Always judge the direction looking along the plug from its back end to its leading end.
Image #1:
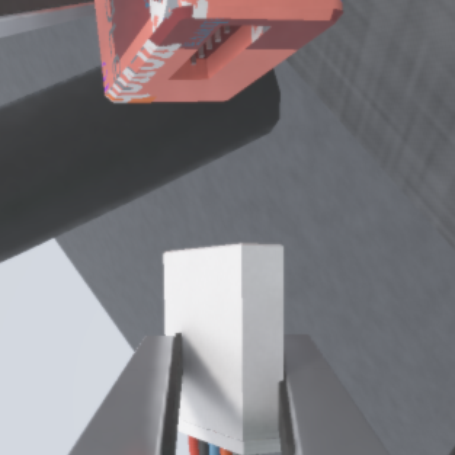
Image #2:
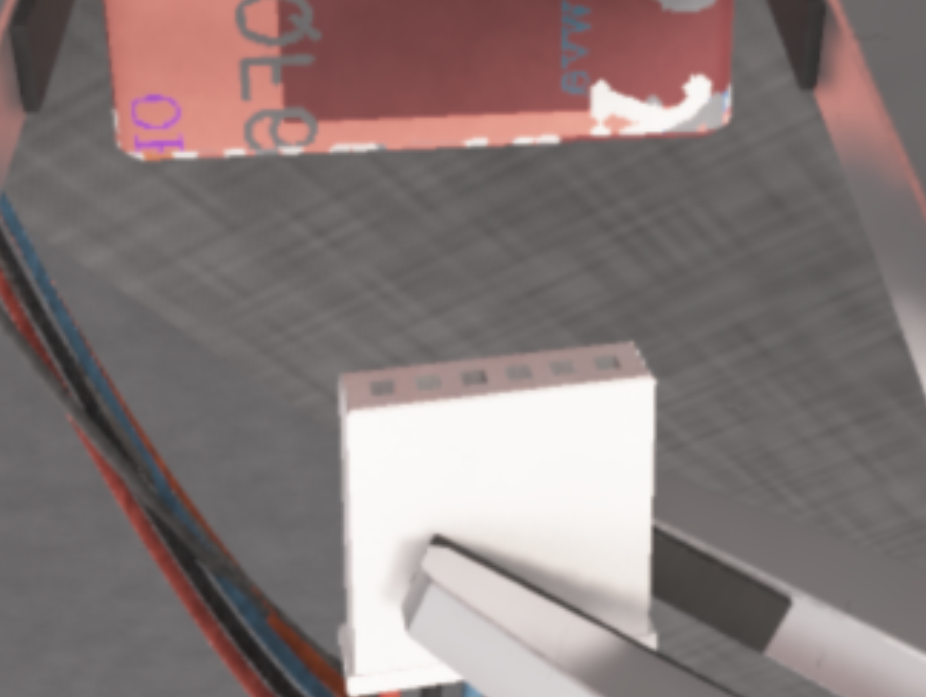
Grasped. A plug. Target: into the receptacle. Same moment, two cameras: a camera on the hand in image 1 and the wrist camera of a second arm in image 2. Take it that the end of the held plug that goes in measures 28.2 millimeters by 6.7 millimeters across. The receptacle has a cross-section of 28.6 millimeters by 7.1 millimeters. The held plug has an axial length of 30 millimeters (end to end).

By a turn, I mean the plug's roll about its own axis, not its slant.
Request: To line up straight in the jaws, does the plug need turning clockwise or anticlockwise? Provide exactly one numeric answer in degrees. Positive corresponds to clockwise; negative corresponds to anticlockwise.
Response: -26.5

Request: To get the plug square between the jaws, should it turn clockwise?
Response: no
